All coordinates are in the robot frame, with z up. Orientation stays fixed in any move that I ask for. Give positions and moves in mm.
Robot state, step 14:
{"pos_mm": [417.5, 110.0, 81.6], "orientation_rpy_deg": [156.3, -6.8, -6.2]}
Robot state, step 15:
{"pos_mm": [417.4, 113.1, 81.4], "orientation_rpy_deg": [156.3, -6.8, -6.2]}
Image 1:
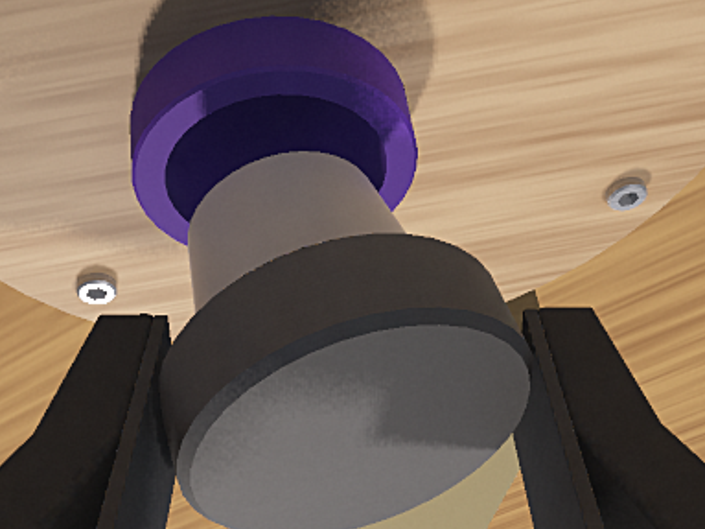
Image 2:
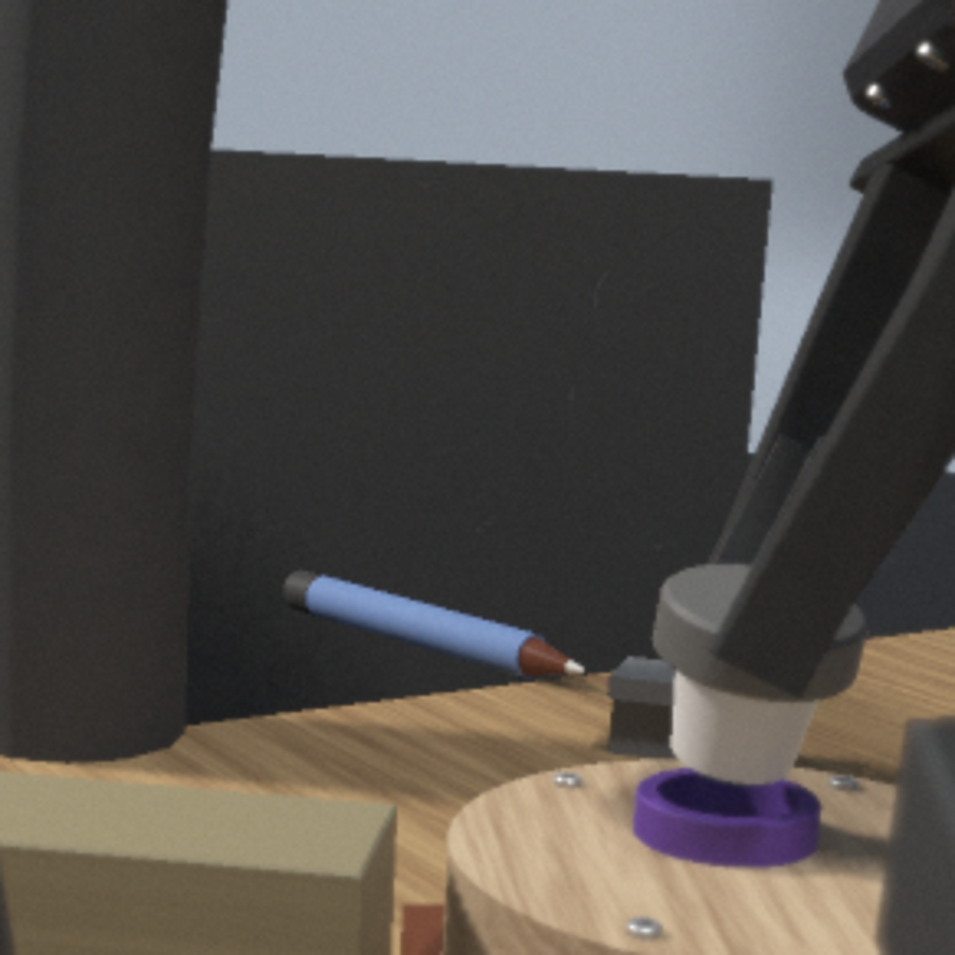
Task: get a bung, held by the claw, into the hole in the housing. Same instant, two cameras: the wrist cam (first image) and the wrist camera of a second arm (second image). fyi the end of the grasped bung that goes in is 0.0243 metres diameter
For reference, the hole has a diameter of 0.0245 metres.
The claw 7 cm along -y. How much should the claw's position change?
[0.0, -70.0, 0.0]

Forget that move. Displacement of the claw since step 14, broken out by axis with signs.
[-0.1, 3.1, -0.2]
